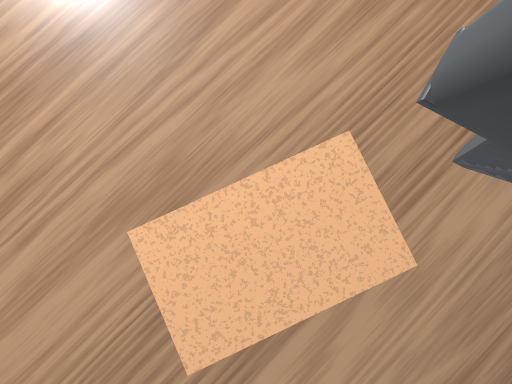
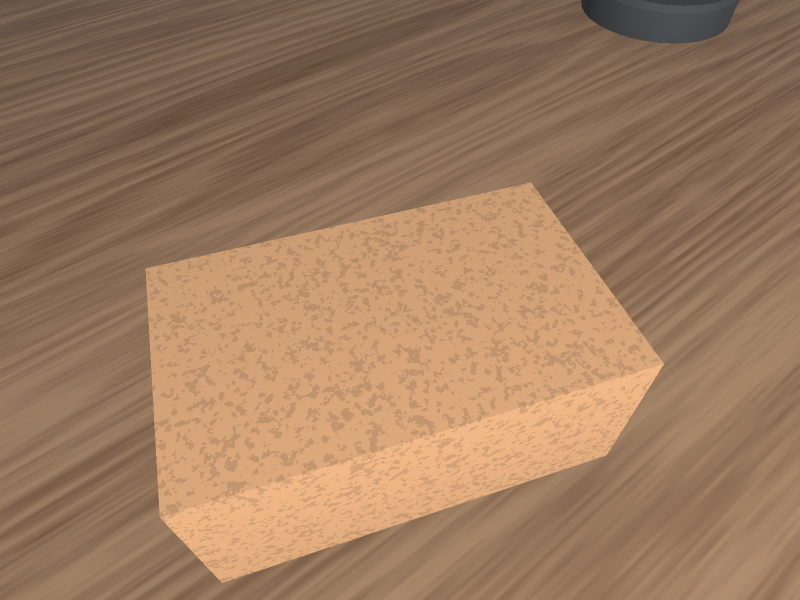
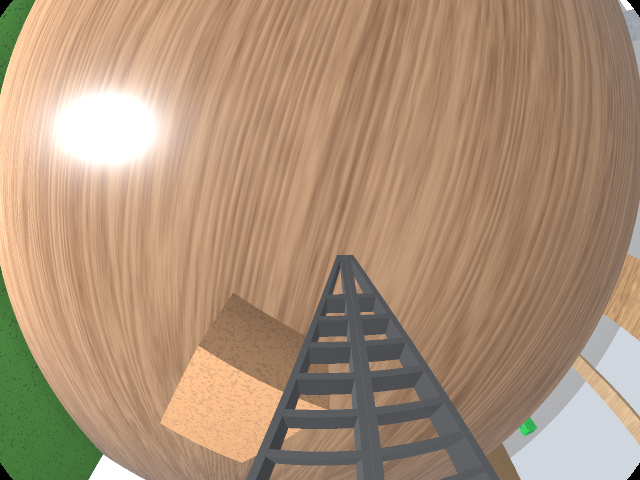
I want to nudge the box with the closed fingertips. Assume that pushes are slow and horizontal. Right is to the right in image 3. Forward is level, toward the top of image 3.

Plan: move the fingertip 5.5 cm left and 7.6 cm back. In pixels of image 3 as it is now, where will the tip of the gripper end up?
(251, 371)

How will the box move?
It slides along with almost no turn.

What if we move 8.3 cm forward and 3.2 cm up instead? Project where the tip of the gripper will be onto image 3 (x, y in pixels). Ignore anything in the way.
(355, 44)
